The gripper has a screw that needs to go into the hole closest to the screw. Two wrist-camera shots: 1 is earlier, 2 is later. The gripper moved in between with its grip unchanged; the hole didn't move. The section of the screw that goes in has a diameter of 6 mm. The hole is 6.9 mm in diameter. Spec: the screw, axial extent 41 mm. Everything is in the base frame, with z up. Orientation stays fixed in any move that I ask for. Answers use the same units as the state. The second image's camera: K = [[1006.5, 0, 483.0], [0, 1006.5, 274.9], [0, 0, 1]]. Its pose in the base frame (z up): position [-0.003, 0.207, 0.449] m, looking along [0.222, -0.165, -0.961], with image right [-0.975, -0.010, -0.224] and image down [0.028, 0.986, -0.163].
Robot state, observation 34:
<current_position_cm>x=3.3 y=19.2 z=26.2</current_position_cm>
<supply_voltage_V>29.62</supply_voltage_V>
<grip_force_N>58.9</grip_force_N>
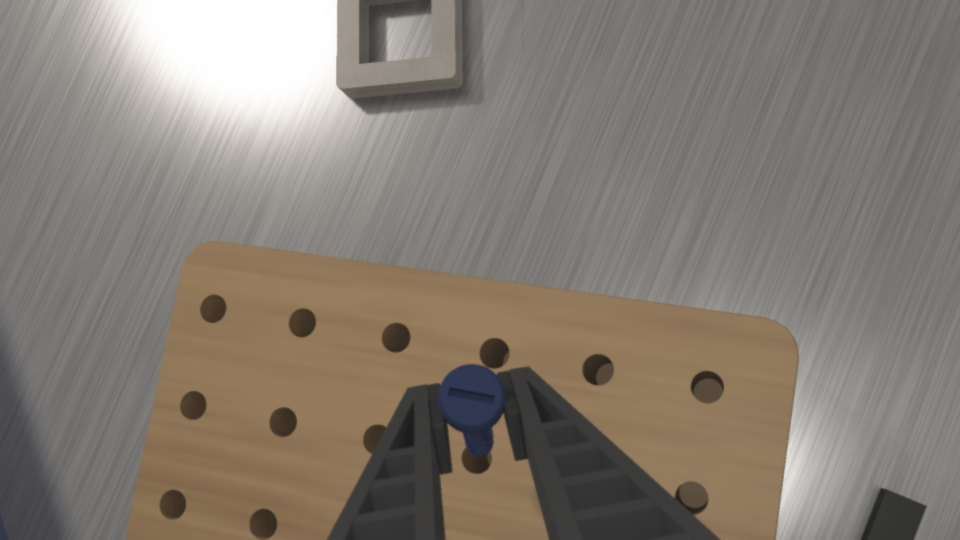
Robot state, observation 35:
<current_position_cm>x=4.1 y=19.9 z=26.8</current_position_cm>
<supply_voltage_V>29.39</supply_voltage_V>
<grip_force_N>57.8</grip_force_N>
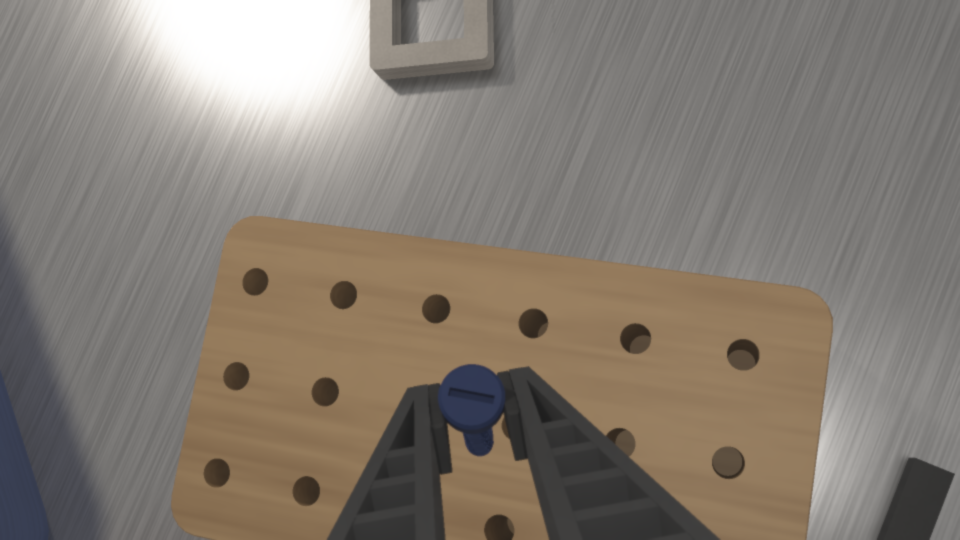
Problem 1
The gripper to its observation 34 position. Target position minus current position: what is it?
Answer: x=-0.8 y=-0.7 z=-0.6

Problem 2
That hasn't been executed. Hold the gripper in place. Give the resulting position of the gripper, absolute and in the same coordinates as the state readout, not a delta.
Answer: x=4.1 y=19.9 z=26.8

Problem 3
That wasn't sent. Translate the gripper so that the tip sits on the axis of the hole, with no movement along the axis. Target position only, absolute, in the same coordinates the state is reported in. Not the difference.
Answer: x=3.7 y=19.5 z=26.8
